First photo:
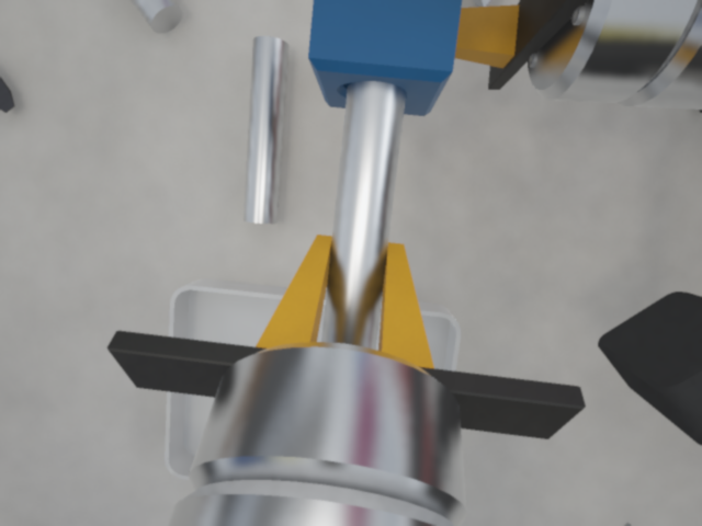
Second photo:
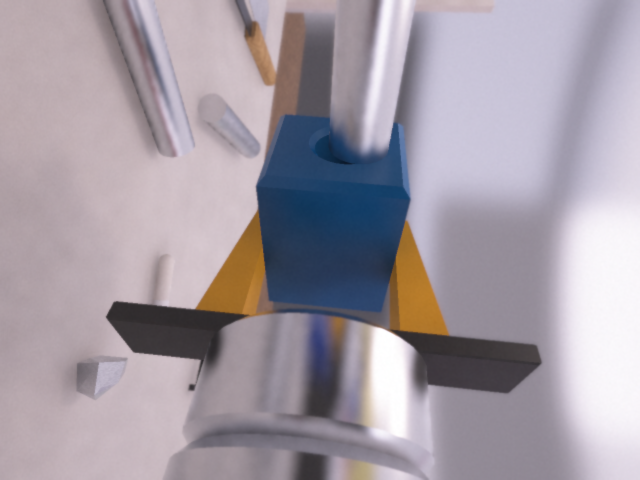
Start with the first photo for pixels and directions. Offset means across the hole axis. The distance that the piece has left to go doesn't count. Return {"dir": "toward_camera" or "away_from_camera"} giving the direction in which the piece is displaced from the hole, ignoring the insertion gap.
{"dir": "toward_camera"}
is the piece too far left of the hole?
no
